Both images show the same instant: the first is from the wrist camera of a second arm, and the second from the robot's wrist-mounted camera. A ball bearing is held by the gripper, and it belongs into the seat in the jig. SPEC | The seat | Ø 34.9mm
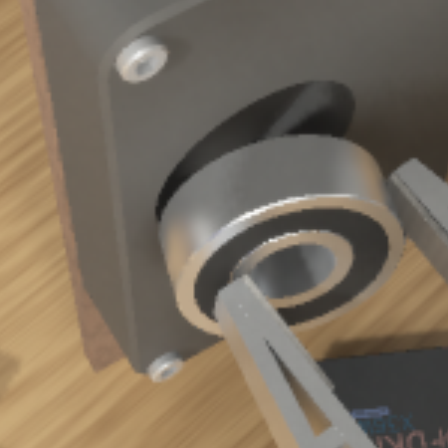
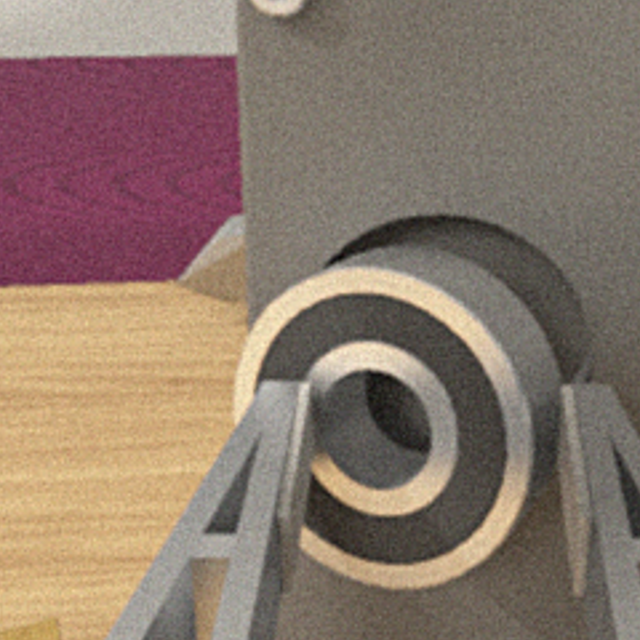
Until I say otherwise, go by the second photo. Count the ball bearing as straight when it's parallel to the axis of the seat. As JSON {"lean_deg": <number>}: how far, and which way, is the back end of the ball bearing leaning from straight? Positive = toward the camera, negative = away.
{"lean_deg": 5}
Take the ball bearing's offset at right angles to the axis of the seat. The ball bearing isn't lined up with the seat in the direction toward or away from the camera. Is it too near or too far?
Too far
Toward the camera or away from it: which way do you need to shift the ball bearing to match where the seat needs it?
Toward
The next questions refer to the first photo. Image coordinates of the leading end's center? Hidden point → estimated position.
(271, 211)
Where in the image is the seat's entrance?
(257, 160)
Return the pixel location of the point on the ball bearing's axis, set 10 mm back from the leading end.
(290, 265)
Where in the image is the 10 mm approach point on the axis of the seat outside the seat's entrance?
(292, 211)
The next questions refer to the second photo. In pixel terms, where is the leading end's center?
(417, 397)
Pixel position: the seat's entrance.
(443, 354)
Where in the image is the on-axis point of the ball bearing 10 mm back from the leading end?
(378, 426)
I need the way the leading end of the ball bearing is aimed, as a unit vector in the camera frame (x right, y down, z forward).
[0.37, -0.12, 0.92]
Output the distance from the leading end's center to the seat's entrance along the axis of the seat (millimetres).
7.7 mm
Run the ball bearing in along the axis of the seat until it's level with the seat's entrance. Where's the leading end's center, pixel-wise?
(425, 365)
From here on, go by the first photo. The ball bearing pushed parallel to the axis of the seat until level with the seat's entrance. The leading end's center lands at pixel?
(244, 172)
